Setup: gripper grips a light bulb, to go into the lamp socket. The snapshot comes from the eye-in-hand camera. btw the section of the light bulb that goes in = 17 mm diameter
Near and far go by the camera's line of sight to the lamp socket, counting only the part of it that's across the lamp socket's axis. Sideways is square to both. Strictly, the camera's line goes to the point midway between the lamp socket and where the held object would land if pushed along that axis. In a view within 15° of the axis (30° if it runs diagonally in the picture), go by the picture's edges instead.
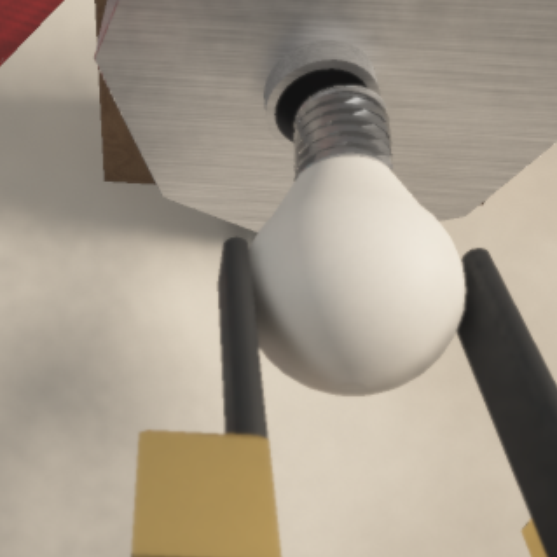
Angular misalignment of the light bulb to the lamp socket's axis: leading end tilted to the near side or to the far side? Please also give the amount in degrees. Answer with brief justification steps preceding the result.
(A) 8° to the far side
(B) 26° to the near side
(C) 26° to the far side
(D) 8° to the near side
Leading end at x=340, y=117
50 mm back along its center line: x=349, y=365
If it were straight, that would be at x=383, y=340
The difference has a component of 25.5 px to the far side
At about 3.76 px/mm, that's 25.5 / 3.76 = 6.8 mm
Its tail end leans asin(6.8 / 50) = 8° that way, so its leading end points to the near side
Answer: D
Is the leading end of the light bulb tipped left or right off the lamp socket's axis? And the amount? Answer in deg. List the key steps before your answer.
Leading end at x=340, y=117
50 mm back along its center line: x=349, y=365
If it were straight, that would be at x=383, y=340
The difference has a component of 37.9 px left
At about 7.41 px/mm, that's 37.9 / 7.41 = 5.1 mm
Its tail end leans asin(5.1 / 50) = 6° that way, so its leading end points right
Answer: Right, 6°
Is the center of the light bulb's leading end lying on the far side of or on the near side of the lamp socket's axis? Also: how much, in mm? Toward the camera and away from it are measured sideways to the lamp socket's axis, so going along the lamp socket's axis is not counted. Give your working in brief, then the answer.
Leading end at x=340, y=117, lamp socket at x=322, y=110
Gap along the axis ≈ 4.4 mm
Pushed straight in, it lands at x=337, y=103
Its miss has a component of 2.9 px to the near side
Scale that way ≈ 4.27 px/mm
Offset = 2.9 / 4.27 = 0.7 mm
Answer: Near side, 0.7 mm
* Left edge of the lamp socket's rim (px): x=275, y=121
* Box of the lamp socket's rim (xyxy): [274, 68, 370, 147]
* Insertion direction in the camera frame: [0.08, -0.78, 0.62]
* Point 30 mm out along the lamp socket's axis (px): x=340, y=220
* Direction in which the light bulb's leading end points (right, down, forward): [0.12, -0.87, 0.48]
